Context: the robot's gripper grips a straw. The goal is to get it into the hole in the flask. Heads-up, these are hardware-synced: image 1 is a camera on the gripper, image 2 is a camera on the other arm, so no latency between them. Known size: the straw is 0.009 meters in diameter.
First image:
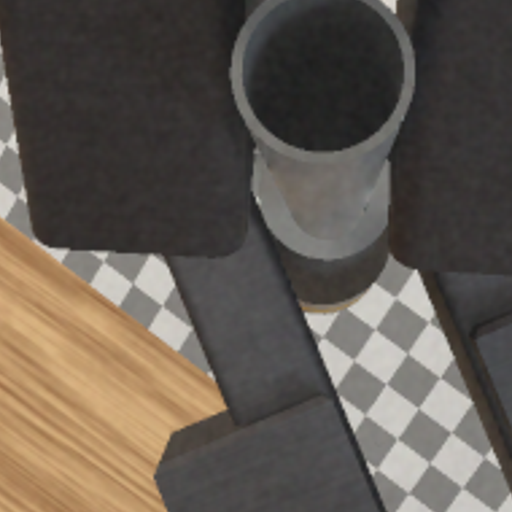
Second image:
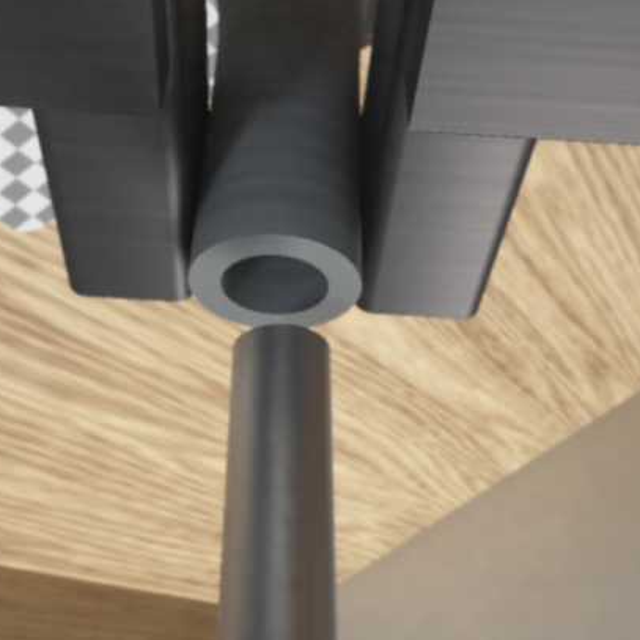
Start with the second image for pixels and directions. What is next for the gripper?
Swing the straw's rear end 2.3° farther from the camera, pivoting on its tip. Shift the straw 1.0 mm left and 2.1 mm farther from the camera. Then guide it straight in.
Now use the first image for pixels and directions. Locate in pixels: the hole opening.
(327, 191)
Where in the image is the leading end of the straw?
(327, 202)
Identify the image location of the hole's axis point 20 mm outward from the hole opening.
(329, 170)
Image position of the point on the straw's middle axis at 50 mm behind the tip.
(326, 169)
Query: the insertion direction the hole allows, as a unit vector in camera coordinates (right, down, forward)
[0.00, 0.13, 0.99]
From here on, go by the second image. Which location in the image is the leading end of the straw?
(281, 350)
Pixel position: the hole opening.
(274, 286)
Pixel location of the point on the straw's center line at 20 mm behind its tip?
(278, 571)
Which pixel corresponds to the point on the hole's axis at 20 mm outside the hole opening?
(262, 480)
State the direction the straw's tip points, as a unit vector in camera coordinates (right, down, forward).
[0.02, -0.79, 0.62]
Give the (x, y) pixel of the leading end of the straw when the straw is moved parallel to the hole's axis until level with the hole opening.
(285, 274)
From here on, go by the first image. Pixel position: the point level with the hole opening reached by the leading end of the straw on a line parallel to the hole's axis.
(326, 209)
